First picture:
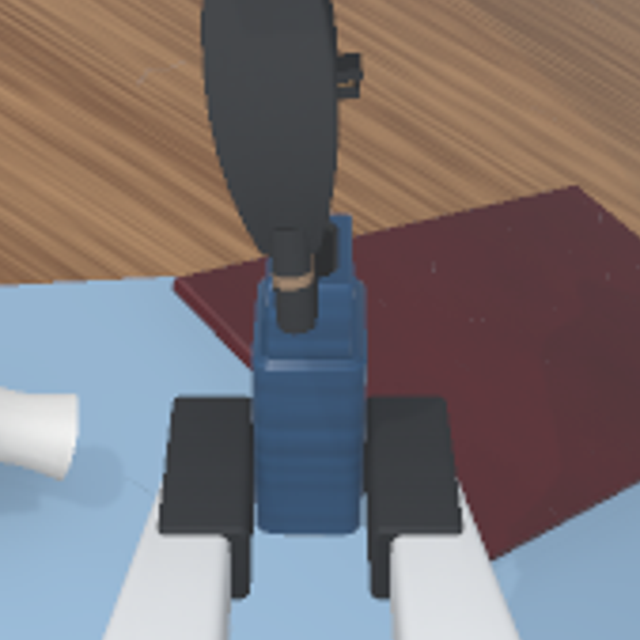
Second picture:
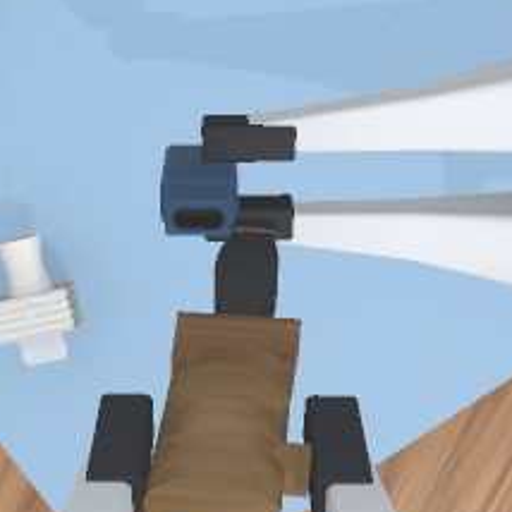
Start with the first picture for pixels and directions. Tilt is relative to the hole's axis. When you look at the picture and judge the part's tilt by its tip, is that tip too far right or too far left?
The tip is too far right.

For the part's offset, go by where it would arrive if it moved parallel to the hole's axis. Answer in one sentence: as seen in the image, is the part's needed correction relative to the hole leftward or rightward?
Its needed correction is rightward.

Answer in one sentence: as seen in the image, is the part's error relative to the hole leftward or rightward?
Its error is leftward.

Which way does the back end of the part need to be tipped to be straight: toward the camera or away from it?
The back end needs to be tipped toward the camera.

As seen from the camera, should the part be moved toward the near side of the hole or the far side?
far

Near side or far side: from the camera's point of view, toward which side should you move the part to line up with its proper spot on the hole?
Far side

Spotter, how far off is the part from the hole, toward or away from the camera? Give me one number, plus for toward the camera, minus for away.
+12 mm
